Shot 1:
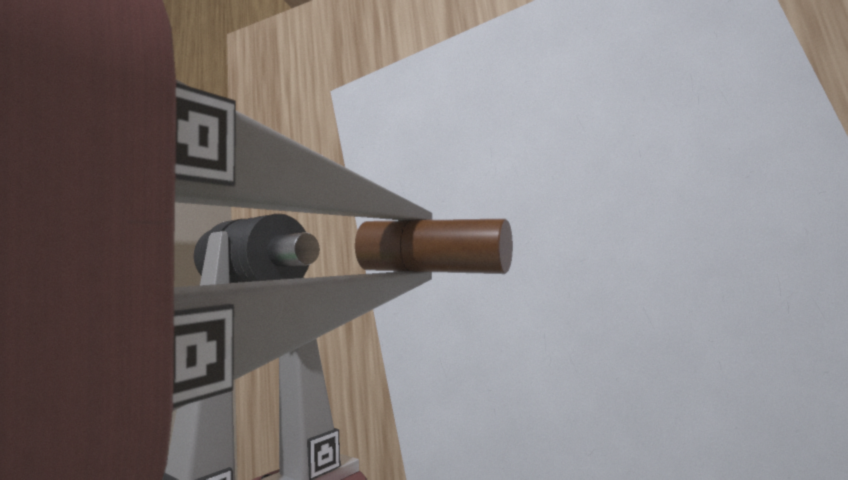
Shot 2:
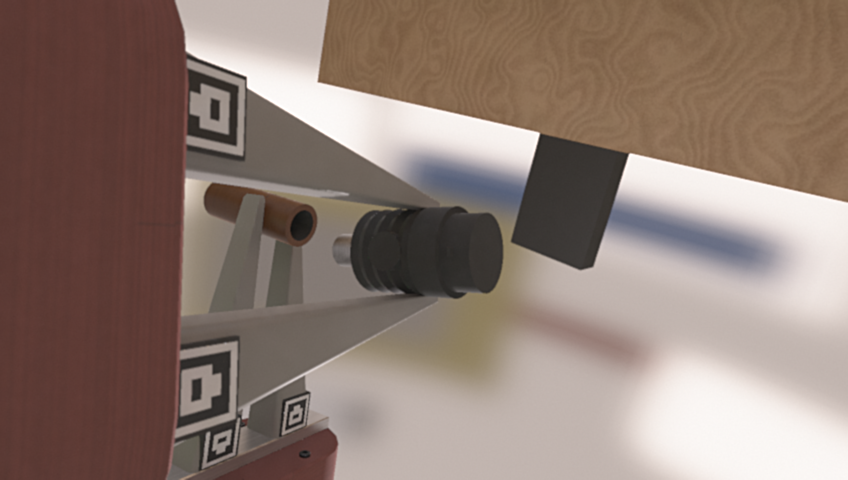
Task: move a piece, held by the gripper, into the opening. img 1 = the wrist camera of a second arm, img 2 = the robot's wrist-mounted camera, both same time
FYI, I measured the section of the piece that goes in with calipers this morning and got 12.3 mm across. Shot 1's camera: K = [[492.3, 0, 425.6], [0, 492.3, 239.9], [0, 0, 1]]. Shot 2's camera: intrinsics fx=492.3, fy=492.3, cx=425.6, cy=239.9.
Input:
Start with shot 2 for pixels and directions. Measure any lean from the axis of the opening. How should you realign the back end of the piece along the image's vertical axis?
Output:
Tilt it down
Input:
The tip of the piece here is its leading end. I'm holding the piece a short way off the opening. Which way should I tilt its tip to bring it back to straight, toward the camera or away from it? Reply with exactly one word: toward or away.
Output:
toward
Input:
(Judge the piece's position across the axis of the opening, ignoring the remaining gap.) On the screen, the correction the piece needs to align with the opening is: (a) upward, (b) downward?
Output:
(a) upward
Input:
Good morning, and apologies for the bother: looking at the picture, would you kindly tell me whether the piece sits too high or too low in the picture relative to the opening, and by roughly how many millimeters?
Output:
Too low, by 4 mm
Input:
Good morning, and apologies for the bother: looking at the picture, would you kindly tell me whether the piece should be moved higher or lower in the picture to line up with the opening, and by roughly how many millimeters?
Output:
Higher, by 4 mm
